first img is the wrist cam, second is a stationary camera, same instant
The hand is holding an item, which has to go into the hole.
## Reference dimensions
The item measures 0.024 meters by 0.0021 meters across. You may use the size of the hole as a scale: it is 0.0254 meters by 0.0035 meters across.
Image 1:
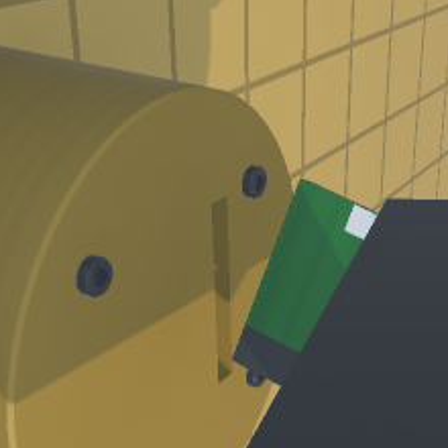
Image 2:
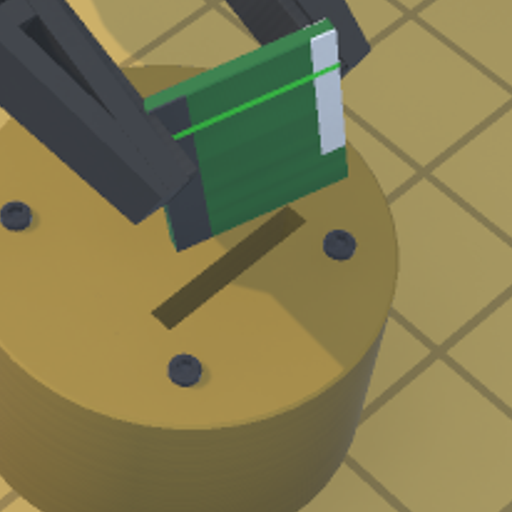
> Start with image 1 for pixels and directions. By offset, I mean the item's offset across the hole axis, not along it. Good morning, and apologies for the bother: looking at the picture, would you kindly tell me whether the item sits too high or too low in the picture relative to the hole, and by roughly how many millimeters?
Too high, by 4.1 mm
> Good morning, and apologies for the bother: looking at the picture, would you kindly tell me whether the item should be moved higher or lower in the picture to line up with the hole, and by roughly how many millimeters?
Lower, by 4.1 mm
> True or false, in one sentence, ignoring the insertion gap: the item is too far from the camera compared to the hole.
False, it is not too far from the camera.
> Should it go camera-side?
No.
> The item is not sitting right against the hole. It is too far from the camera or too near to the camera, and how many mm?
Too near to the camera, by 3.2 mm.
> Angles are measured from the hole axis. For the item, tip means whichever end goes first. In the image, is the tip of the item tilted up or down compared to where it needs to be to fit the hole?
up
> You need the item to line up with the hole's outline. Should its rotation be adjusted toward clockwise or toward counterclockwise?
It should be adjusted toward counterclockwise.
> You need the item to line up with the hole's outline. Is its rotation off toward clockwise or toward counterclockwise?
It's off toward clockwise.
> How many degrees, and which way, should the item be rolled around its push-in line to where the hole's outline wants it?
21° counterclockwise.
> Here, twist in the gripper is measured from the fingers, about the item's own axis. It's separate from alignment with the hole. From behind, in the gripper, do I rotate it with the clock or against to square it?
against
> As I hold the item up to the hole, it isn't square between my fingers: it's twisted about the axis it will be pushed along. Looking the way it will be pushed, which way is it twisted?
Clockwise
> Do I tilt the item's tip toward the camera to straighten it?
No.
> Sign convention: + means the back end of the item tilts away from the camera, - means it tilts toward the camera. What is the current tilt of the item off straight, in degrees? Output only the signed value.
+2
